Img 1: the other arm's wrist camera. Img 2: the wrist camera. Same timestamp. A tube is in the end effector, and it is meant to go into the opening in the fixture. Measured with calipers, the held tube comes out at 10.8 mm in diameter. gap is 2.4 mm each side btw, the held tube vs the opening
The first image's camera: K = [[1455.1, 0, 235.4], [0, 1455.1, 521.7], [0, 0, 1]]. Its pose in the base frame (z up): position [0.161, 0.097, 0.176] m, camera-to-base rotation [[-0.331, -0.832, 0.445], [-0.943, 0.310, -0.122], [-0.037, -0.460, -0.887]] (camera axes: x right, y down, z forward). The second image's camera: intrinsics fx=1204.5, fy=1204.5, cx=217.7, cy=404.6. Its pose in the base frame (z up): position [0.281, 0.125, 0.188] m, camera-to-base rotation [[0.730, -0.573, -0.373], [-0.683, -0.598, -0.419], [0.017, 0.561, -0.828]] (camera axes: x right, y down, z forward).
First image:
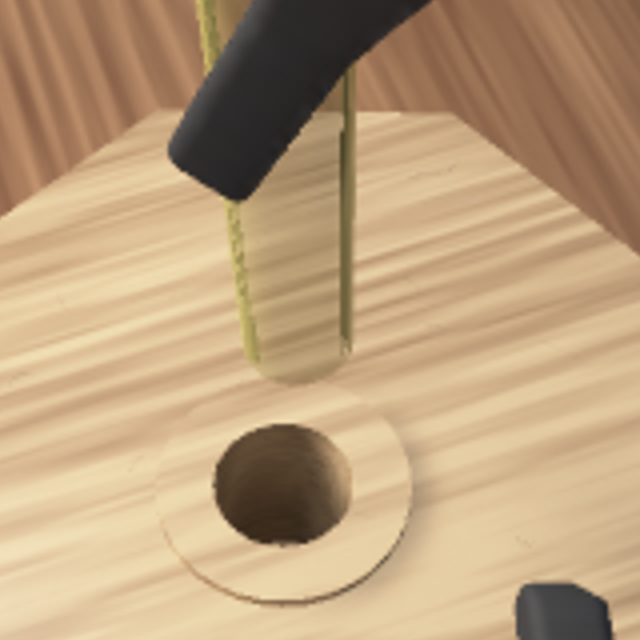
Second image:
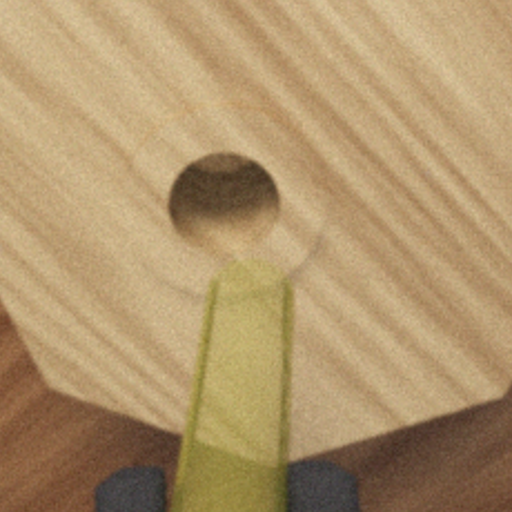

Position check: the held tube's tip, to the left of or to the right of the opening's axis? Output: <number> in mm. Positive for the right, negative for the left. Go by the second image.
3
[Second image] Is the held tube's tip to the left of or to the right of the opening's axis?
Right
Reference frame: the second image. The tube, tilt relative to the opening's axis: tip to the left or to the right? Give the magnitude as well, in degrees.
5.0° right
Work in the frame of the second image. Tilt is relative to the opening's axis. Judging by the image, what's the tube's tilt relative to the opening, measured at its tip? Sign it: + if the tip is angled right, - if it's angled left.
5.0°
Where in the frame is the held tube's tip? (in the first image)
x=297, y=336
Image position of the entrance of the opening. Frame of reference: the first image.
x=283, y=484
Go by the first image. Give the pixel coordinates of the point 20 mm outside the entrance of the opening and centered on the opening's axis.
x=281, y=386
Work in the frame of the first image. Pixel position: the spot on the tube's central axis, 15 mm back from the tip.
x=292, y=249
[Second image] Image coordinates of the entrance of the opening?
x=224, y=205
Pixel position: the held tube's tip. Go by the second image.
x=250, y=297
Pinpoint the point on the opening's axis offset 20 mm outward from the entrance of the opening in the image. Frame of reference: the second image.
x=227, y=273
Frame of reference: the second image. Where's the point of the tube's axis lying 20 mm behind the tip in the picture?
x=241, y=387
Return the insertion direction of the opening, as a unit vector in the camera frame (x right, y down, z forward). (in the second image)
[-0.02, -0.56, 0.83]
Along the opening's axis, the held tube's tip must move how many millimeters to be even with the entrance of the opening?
25 mm
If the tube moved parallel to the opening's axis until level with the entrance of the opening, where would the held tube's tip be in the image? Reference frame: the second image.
x=243, y=209
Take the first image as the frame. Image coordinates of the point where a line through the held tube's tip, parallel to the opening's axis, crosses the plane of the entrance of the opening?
x=297, y=466
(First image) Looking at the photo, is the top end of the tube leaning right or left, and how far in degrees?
Left, 1.9°
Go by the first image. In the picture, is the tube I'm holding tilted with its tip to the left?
No
